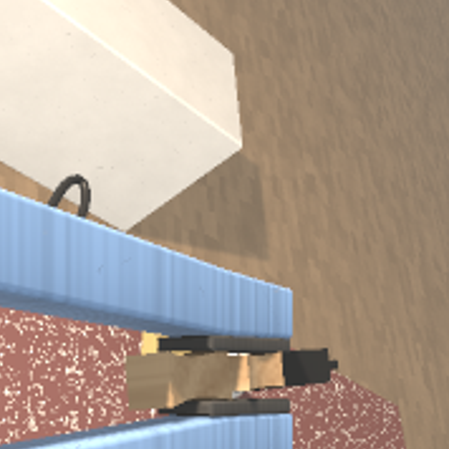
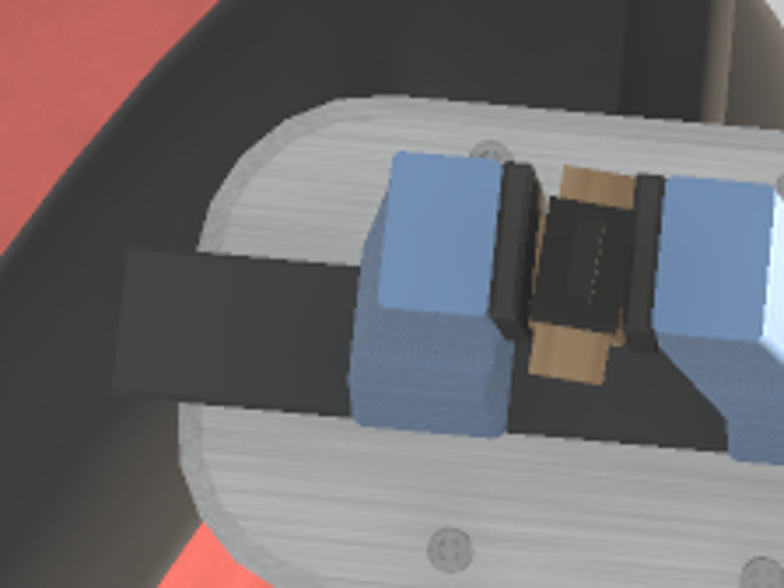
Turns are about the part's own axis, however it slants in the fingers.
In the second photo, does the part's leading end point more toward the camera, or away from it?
toward
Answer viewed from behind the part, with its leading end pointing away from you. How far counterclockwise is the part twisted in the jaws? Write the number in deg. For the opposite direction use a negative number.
4
